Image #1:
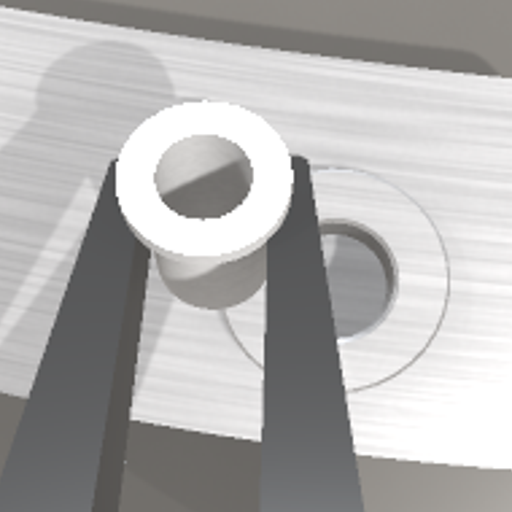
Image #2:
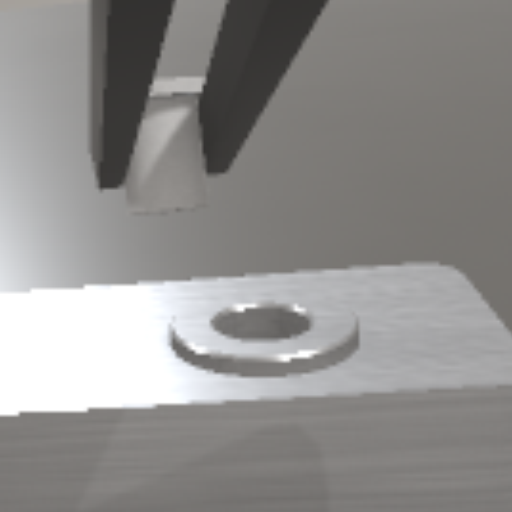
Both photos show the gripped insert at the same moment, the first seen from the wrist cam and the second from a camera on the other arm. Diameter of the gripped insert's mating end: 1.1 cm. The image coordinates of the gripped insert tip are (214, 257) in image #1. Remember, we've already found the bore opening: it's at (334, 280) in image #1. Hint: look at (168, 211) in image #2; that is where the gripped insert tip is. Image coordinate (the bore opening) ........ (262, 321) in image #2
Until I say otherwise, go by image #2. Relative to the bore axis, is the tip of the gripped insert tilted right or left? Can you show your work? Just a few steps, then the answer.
Tip at (168, 211)
10 mm back along its center line: (160, 139)
If it were straight, that would be at (164, 140)
The difference has a component of 4.8 px left
At about 7.49 px/mm, that's 4.8 / 7.49 = 0.6 mm
Its upper end leans asin(0.6 / 10) = 3° that way, so its tip points right
=> Right
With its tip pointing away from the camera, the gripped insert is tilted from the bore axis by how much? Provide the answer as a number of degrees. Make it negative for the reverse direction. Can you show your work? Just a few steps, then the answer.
If it were straight, the gripped insert would be seen about 72° from end-on
It's seen about 92° from end-on
Its upper end leans 92 - 72 = 20° away from the camera, so its tip points towards the camera
=> -20
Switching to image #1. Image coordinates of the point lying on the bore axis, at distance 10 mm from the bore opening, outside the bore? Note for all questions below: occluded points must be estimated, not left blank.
(335, 276)
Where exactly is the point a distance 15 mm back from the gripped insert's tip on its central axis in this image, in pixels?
(205, 188)
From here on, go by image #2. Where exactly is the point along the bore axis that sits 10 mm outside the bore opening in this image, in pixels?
(259, 253)
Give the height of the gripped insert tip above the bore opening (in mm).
17.3 mm
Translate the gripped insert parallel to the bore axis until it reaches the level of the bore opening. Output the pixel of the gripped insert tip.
(176, 327)
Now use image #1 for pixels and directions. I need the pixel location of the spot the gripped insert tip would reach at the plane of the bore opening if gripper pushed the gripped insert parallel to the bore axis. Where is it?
(226, 267)
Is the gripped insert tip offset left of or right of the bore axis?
Left
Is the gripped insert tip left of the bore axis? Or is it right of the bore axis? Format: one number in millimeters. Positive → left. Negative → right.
11.6
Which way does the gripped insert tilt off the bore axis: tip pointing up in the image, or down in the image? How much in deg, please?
Down, 20°
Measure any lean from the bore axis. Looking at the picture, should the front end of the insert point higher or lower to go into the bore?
higher
